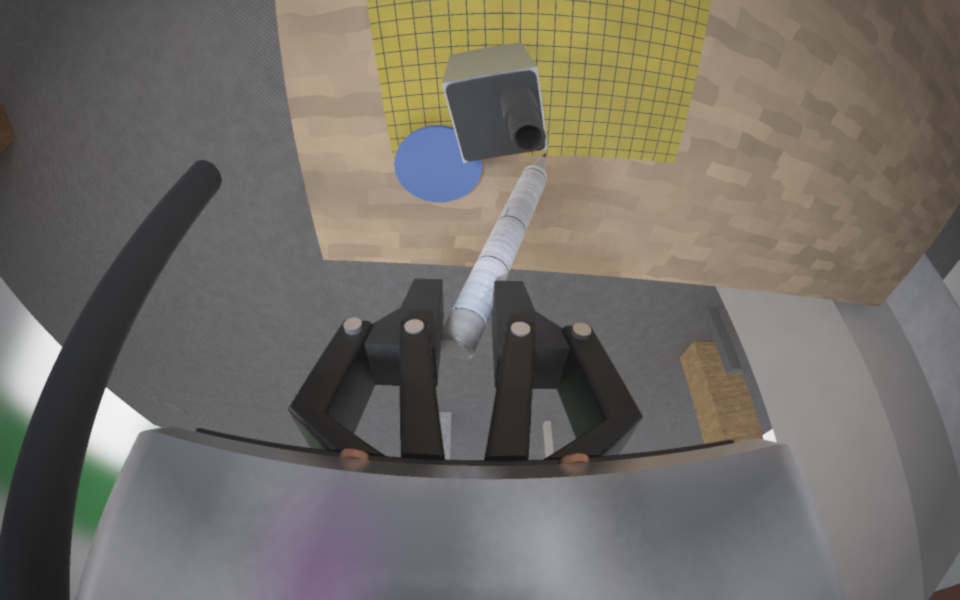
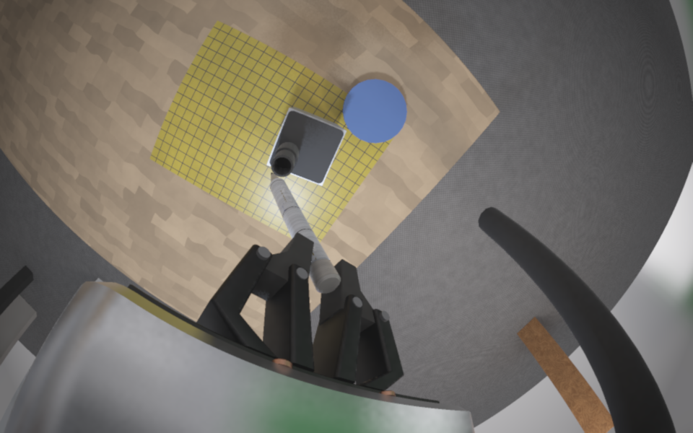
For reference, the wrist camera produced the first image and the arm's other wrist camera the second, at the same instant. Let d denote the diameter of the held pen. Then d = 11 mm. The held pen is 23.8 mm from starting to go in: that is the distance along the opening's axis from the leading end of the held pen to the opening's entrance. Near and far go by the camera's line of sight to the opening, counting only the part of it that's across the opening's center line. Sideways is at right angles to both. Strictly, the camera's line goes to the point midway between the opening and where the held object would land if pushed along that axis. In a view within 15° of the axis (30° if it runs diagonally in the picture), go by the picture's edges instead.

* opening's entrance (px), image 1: [528, 137]
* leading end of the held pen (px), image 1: [545, 154]
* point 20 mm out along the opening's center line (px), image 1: [533, 154]
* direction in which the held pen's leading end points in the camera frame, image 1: [0.35, -0.75, 0.57]
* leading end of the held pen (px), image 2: [271, 172]
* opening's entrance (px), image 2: [282, 166]
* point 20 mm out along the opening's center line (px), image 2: [279, 172]
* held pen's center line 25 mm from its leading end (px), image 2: [278, 187]
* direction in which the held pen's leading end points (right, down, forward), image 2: [-0.41, -0.53, 0.74]
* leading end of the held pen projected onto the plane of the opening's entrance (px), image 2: [275, 165]
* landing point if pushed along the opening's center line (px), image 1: [538, 133]

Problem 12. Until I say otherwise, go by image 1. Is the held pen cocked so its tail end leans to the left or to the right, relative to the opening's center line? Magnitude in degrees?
20° left

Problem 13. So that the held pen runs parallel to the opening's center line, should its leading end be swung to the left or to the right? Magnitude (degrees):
20° left

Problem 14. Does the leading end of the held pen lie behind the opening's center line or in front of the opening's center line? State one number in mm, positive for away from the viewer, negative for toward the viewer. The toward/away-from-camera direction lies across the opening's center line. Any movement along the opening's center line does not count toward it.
-0.7
